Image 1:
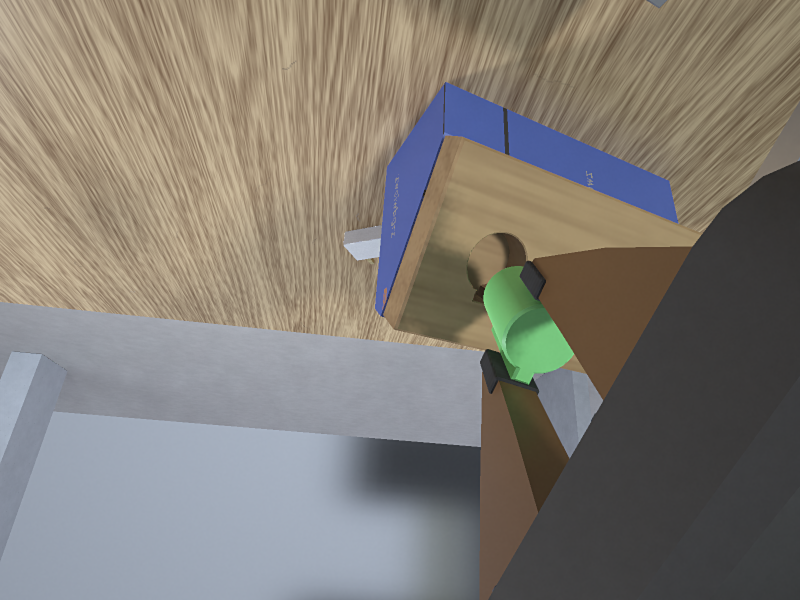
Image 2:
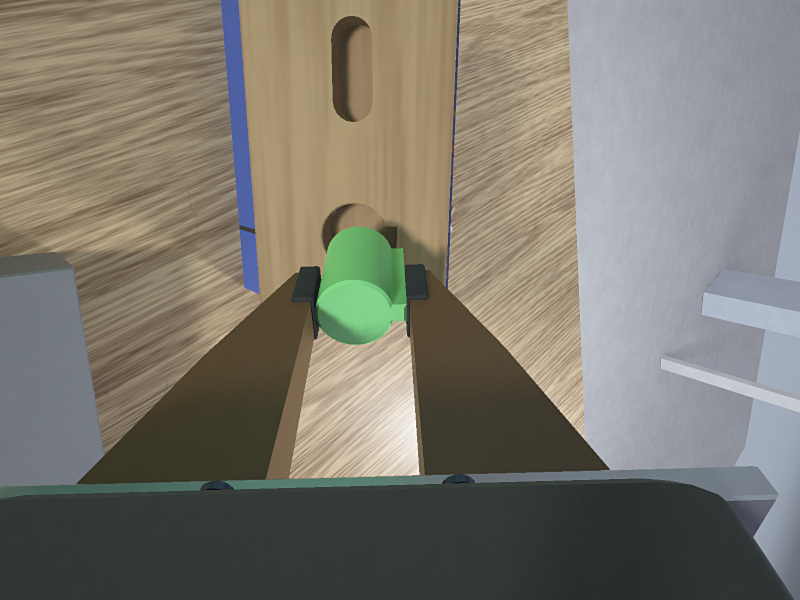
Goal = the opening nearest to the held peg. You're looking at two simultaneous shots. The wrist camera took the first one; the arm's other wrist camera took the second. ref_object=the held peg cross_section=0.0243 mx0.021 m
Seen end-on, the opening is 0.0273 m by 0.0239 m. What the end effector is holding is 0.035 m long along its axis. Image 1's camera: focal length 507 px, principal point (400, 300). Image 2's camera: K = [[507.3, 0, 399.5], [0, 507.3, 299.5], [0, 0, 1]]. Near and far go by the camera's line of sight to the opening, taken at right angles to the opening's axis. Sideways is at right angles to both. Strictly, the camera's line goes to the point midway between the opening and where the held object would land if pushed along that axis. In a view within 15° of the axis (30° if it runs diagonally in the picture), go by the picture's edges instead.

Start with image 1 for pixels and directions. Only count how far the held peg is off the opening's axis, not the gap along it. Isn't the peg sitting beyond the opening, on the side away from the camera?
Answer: No

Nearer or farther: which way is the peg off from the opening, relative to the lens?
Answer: Nearer

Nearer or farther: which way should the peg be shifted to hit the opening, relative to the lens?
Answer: Farther

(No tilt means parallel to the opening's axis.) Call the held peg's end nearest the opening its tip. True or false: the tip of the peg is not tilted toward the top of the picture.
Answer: False

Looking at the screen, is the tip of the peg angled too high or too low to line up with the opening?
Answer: Too high

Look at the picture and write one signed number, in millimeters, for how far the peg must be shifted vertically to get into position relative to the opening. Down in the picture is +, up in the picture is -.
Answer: -5.9 mm

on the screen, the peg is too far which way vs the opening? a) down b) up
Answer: a

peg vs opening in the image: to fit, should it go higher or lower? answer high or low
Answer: high

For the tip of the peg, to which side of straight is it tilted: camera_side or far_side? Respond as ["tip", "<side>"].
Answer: ["tip", "far_side"]

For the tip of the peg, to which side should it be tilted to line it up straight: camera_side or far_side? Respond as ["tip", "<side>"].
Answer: ["tip", "camera_side"]
